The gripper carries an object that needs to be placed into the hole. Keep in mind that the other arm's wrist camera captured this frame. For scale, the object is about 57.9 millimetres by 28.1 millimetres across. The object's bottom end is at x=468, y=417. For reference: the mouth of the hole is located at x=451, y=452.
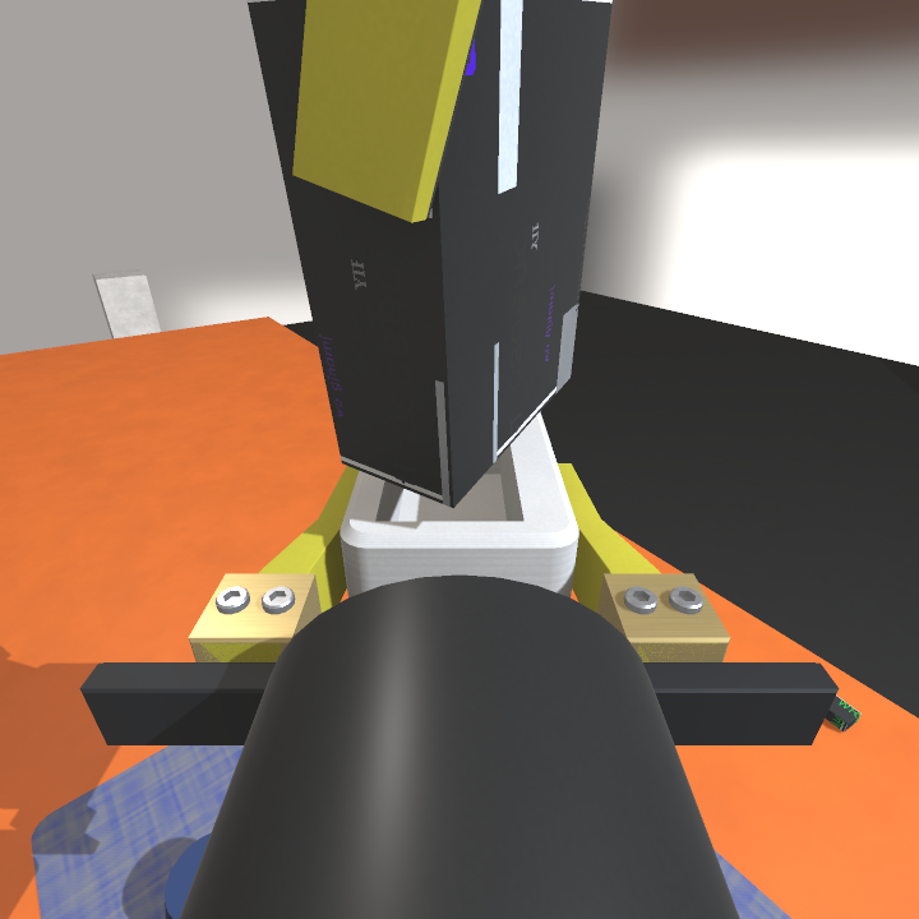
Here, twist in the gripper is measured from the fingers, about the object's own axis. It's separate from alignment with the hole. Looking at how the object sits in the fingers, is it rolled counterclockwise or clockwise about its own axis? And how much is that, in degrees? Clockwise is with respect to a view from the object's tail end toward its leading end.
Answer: clockwise, 14°
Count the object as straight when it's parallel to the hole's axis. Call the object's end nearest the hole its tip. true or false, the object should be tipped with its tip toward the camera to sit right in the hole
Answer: true
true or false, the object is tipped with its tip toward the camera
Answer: false
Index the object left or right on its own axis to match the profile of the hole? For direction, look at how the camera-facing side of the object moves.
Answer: right
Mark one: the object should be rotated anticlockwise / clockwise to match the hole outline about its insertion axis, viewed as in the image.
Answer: anticlockwise
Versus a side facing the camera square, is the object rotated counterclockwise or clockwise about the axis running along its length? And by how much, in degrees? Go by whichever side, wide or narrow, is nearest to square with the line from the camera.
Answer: clockwise, 31°
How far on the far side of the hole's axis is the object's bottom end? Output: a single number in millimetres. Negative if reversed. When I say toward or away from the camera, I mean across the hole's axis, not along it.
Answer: -4
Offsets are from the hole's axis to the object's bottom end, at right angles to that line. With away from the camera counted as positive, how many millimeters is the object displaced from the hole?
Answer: -4 mm
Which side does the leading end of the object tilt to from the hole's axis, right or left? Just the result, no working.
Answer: right
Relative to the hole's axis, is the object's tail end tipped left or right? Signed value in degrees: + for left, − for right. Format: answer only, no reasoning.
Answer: 2
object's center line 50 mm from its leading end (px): x=463, y=186
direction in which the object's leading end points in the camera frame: [0.03, 0.79, 0.61]
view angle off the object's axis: 57°
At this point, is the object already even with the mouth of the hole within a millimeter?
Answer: no
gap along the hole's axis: 12 mm
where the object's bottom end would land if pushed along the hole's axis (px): x=467, y=460
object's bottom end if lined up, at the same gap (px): x=451, y=409
